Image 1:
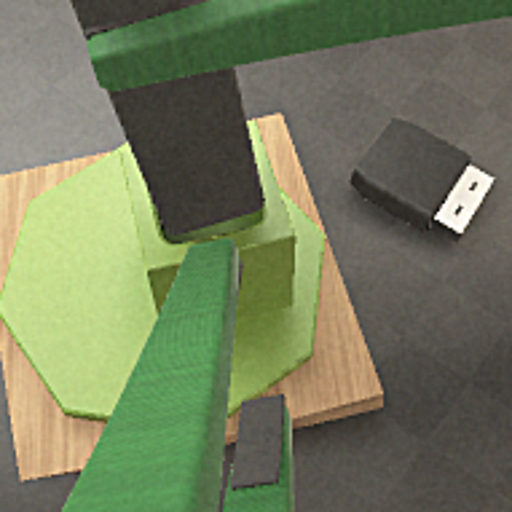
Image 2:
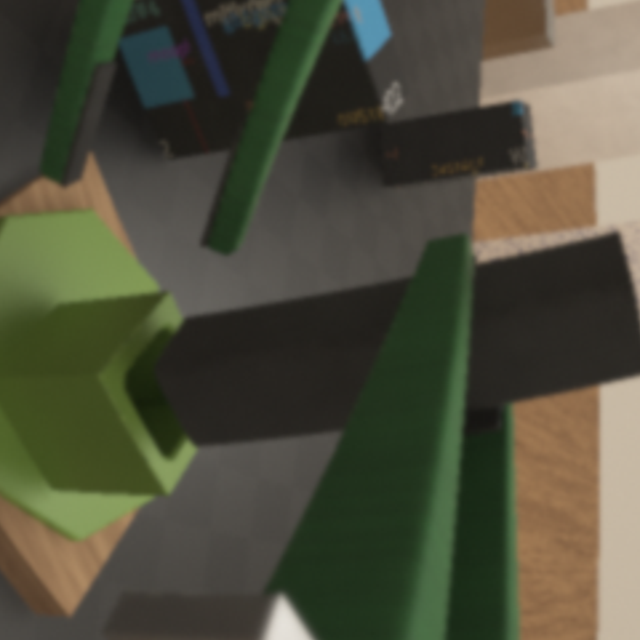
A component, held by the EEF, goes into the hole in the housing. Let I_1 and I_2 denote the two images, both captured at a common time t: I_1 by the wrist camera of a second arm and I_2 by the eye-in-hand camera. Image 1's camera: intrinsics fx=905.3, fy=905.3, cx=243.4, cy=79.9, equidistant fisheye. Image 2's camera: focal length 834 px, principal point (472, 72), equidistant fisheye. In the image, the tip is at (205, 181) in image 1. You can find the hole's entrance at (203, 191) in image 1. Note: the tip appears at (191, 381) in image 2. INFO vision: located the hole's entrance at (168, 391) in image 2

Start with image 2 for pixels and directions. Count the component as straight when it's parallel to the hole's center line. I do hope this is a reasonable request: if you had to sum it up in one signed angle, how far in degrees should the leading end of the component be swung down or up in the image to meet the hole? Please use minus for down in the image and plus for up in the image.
+3°
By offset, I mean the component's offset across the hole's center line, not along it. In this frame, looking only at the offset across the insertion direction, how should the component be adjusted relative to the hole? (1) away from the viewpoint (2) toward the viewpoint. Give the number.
1
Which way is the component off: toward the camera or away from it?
Toward the camera, 1.8 mm.
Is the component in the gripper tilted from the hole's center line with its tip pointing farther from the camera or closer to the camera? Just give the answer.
Closer
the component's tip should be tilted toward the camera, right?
no
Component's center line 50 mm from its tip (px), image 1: (161, 45)
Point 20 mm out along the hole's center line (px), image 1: (198, 144)
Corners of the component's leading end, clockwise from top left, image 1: (146, 155), (241, 127), (268, 208), (166, 238)
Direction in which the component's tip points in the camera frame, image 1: [0.14, 0.62, 0.77]
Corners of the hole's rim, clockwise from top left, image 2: (169, 321), (208, 400), (168, 463), (122, 380)
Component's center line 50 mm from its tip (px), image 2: (389, 351)
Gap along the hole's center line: 8.5 mm
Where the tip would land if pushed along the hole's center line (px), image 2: (163, 383)
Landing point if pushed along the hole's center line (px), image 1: (207, 200)
